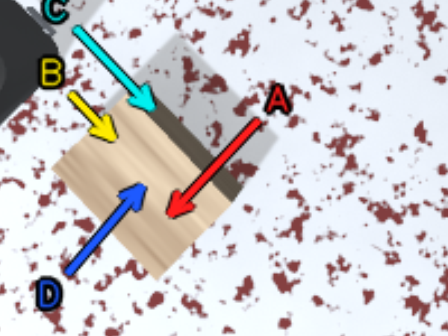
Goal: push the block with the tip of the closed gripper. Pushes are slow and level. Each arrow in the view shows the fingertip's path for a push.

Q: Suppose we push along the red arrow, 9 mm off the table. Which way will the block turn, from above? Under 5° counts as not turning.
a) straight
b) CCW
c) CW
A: c
